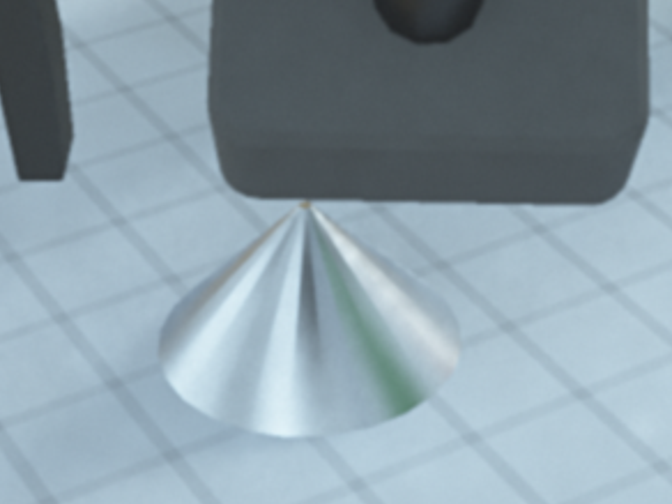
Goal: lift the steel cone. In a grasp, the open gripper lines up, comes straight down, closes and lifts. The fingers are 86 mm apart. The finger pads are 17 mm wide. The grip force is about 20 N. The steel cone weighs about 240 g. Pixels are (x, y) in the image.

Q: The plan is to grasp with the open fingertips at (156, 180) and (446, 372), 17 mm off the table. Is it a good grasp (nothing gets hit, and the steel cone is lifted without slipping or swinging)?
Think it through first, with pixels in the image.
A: Way in: clear.
The fingers overlap it by 15 mm from their tips.
They meet a corner or a slope.
That's too steep for friction to hold.
Answer: No.
